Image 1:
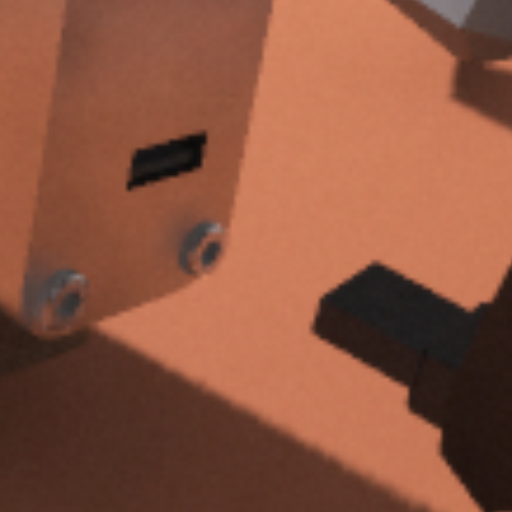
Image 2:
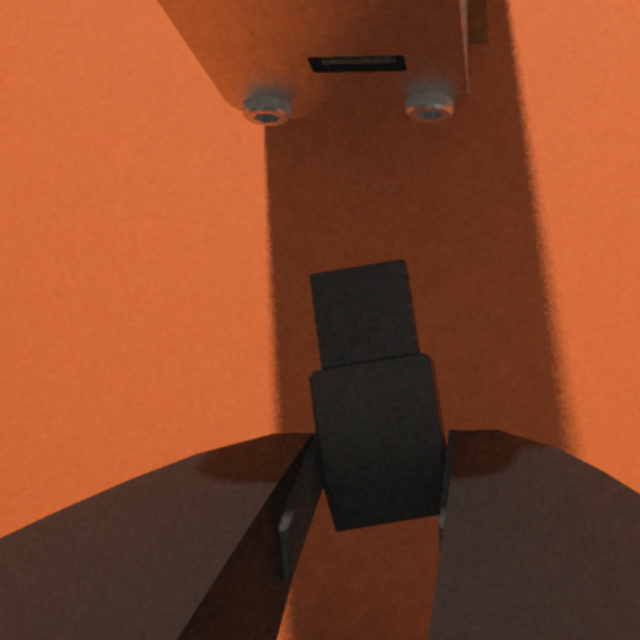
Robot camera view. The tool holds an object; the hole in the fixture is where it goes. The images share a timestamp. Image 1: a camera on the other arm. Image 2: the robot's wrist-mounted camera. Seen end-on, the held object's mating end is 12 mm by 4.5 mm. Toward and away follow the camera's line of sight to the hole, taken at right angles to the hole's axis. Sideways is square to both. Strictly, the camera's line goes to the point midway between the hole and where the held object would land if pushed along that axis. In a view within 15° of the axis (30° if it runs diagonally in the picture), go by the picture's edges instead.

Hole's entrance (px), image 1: [168, 159]
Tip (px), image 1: [343, 295]
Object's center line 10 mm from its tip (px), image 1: [427, 342]
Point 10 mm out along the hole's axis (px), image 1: [234, 195]
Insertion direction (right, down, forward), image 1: [-0.72, -0.31, 0.62]
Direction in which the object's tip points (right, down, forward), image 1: [-0.79, -0.37, 0.48]
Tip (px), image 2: [358, 268]
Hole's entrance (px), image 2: [357, 64]
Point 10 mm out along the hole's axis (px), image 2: [356, 137]
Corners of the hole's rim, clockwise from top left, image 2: [306, 57], [404, 55], [407, 71], [313, 72]
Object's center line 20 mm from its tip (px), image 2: [380, 428]
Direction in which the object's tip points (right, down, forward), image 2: [-0.16, -0.97, 0.20]
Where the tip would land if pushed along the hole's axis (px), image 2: [362, 77]
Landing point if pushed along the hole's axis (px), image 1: [162, 194]
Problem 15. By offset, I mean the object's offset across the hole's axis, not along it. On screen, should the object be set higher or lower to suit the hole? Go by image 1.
higher
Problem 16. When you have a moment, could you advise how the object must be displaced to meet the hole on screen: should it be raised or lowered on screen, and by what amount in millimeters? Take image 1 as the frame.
Raised, 3.7 mm
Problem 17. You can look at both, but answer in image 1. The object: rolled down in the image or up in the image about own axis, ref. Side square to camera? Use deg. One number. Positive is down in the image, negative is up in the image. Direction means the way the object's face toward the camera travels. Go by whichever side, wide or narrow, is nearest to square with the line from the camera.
31.0
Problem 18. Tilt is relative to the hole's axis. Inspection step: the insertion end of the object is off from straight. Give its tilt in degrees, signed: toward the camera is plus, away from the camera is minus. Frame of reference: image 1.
9.5°
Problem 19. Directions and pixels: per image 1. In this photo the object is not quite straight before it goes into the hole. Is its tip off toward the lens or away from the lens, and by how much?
Toward the lens, 9.5°
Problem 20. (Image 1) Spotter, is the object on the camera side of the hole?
No
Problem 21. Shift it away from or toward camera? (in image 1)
Toward
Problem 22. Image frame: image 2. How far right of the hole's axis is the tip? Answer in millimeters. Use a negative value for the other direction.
0.7
